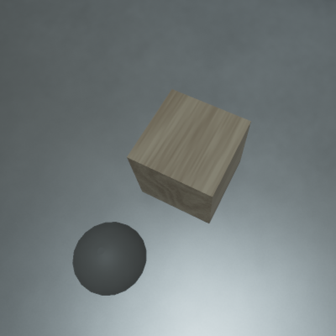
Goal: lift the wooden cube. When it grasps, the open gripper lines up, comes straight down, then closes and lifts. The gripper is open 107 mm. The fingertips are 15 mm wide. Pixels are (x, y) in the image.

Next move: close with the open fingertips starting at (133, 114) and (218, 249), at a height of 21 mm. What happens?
It's held firmly, and lifts cleanly.
